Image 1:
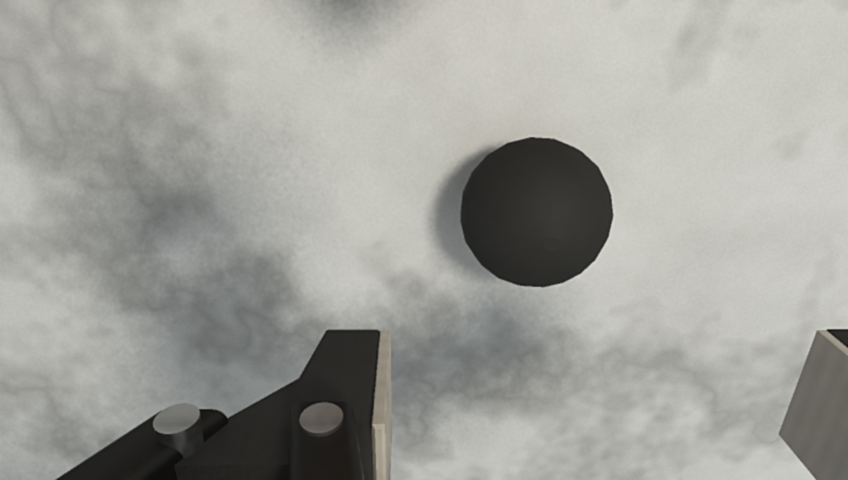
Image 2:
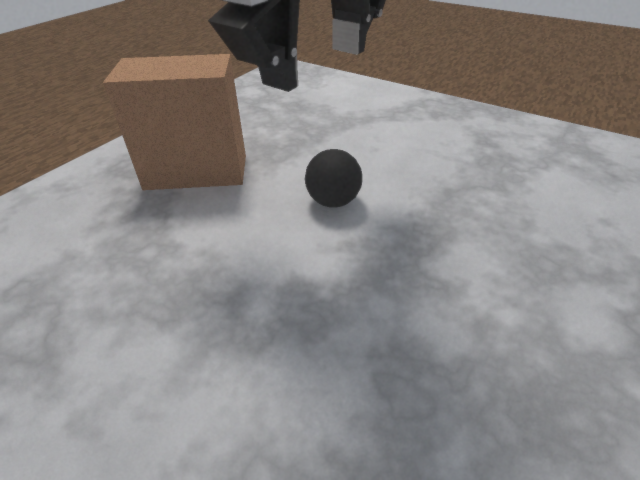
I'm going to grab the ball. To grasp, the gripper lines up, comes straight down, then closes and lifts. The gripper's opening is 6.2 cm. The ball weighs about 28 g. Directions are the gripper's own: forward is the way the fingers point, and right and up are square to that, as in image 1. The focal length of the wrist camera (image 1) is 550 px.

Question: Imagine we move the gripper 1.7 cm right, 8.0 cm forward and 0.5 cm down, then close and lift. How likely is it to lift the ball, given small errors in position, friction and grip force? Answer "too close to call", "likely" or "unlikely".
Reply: too close to call
